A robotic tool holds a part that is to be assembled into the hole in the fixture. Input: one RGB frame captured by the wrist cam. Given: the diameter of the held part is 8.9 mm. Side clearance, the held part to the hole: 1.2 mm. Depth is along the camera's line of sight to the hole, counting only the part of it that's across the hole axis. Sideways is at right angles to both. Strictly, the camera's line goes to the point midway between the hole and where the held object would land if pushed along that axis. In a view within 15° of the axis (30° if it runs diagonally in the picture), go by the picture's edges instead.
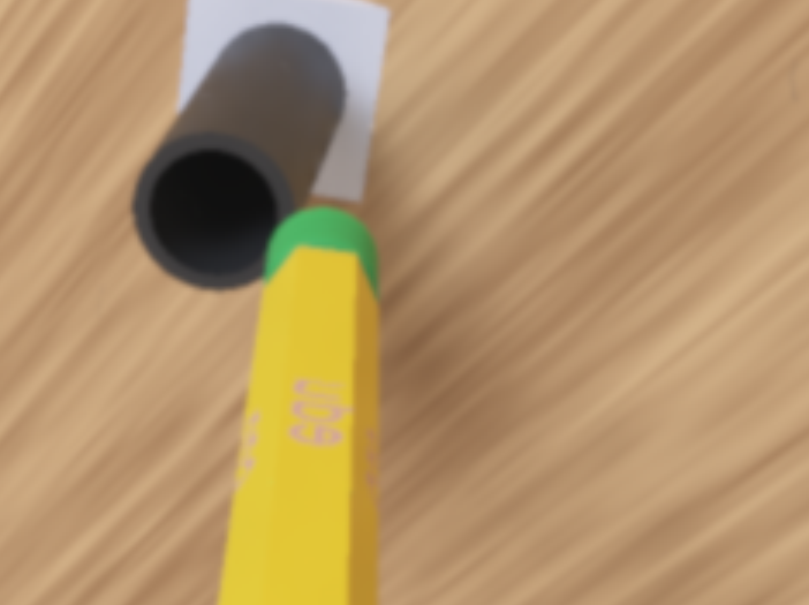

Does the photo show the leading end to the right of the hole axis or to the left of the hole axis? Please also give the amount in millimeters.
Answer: Right, 9.8 mm
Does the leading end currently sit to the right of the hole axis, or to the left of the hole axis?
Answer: Right
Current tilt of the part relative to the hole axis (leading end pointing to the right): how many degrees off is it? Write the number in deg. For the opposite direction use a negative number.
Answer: -5
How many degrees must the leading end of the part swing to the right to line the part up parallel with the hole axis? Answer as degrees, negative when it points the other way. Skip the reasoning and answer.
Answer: 5
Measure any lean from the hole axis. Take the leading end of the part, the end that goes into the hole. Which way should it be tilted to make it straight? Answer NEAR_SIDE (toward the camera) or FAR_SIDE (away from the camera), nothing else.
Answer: NEAR_SIDE
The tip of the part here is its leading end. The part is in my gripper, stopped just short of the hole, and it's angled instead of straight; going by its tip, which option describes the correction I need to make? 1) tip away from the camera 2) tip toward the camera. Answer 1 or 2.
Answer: 2
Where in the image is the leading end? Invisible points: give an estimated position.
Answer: (323, 256)
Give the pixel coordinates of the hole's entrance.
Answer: (213, 213)
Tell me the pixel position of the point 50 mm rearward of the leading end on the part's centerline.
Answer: (303, 538)
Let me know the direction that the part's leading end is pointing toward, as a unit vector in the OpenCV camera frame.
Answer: [0.02, -0.46, 0.89]
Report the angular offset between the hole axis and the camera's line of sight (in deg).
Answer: 21°
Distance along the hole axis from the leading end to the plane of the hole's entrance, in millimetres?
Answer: 8.5 mm
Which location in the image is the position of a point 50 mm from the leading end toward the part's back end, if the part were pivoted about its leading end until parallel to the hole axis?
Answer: (222, 536)
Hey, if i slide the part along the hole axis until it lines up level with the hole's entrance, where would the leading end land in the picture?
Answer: (335, 223)
